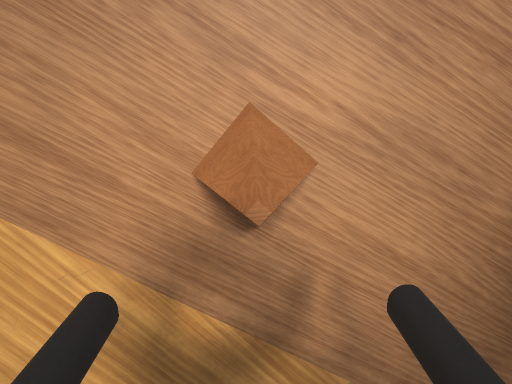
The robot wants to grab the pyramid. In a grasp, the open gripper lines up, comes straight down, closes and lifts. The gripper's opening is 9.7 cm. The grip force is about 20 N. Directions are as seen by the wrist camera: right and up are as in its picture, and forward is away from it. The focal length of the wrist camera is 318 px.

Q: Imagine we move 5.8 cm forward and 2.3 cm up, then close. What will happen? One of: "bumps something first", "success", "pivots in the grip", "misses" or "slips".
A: slips

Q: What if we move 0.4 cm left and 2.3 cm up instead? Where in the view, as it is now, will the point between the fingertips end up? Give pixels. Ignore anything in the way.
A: [241, 242]

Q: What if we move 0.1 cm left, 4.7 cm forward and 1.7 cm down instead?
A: [252, 305]

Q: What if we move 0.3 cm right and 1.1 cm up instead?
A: [262, 276]

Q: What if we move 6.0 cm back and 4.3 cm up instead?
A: [250, 184]

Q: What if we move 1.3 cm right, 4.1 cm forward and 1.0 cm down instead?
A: [280, 296]

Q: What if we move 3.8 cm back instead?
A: [252, 361]

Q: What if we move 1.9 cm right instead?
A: [304, 305]
